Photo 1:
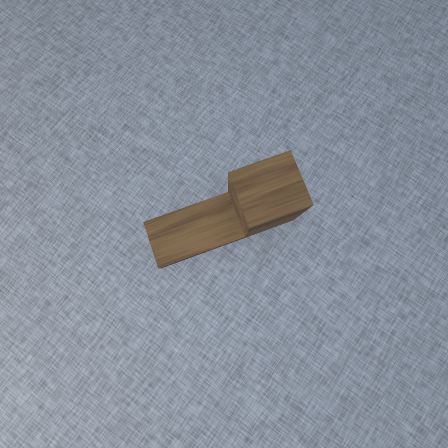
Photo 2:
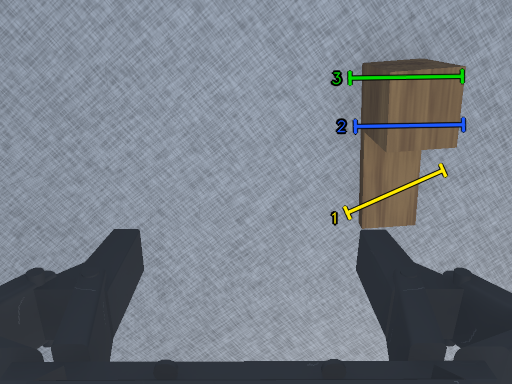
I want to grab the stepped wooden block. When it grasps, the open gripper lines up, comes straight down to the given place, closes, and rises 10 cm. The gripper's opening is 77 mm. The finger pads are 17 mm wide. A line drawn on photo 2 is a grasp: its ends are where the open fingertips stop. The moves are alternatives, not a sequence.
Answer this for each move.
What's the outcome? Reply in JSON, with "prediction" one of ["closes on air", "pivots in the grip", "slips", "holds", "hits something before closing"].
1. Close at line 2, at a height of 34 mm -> {"prediction": "holds"}
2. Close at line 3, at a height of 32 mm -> {"prediction": "holds"}
